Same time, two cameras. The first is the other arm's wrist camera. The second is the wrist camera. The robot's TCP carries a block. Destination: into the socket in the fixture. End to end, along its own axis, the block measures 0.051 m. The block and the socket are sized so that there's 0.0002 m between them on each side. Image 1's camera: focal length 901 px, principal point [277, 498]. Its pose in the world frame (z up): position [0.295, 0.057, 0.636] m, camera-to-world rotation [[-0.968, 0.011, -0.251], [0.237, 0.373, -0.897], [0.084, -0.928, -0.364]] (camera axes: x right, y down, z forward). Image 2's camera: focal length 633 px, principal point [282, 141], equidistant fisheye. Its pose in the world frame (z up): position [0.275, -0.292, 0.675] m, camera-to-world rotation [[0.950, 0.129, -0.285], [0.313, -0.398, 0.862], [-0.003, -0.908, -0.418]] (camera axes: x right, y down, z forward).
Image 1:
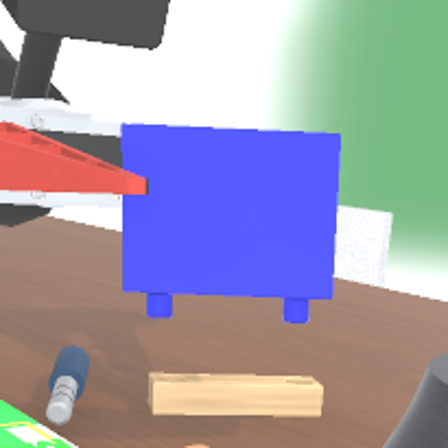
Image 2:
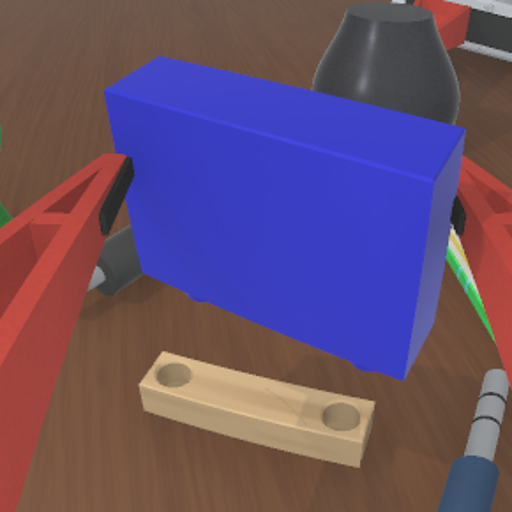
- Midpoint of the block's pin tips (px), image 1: [227, 319]
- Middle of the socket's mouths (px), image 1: [236, 379]
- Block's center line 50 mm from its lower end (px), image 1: [232, 134]
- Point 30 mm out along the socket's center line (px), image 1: [243, 278]
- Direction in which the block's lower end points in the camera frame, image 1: [-0.04, 0.97, 0.25]
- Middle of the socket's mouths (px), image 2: [254, 394]
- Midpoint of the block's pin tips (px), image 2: [281, 324]
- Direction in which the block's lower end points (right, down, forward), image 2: [0.03, 0.85, 0.53]
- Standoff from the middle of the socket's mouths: 19 mm
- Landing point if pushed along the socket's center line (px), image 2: [281, 385]
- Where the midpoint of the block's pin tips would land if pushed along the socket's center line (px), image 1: [223, 383]
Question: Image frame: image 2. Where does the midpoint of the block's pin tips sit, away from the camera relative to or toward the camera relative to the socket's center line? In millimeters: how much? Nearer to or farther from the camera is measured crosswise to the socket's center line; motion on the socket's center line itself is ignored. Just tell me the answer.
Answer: Away, 3 mm
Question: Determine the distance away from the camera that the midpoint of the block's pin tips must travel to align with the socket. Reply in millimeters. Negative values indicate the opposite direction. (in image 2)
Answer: -3
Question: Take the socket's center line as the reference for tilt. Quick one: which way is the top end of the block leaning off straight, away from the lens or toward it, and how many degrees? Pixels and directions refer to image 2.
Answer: Toward the lens, 7°
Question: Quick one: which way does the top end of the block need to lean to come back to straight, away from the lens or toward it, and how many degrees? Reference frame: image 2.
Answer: Away from the lens, 7°
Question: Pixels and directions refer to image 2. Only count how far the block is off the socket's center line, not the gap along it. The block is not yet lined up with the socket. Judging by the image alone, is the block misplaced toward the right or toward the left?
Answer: Toward the right
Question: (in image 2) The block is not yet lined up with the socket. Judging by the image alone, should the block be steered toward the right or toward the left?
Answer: Toward the left
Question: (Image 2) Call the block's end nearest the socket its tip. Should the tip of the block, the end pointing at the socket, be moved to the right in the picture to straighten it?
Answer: No
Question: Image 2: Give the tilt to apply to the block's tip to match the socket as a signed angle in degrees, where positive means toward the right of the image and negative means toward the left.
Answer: -2°
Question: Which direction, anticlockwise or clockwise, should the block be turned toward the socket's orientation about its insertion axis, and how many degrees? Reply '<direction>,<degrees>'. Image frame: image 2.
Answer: anticlockwise,12
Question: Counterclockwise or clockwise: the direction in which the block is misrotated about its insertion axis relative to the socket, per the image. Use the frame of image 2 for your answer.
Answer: clockwise
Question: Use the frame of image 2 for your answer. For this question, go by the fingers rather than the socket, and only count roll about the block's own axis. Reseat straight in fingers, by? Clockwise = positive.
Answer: -30°
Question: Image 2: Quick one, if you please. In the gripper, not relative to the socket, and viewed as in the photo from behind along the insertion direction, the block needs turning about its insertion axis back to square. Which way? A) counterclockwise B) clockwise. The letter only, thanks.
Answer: A
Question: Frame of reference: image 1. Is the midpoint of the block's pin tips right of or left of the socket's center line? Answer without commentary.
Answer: Left
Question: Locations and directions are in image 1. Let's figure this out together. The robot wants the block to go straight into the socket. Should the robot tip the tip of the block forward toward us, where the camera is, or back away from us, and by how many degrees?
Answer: Back away from us, 7 degrees.
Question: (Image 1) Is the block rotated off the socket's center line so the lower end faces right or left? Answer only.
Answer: Right
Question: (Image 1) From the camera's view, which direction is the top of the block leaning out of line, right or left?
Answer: Left
